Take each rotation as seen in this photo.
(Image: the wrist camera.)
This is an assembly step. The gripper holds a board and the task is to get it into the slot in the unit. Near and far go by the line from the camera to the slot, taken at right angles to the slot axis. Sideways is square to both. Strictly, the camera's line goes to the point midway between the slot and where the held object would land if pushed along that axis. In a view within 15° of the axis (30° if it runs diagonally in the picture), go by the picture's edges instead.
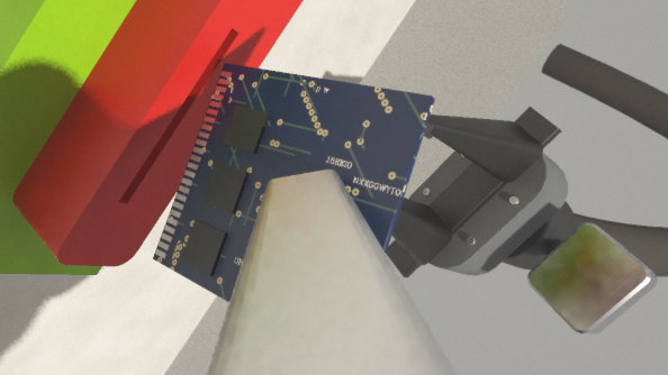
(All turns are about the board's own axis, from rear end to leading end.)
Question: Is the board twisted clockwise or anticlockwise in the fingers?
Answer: anticlockwise
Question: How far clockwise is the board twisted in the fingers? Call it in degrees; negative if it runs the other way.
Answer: -22
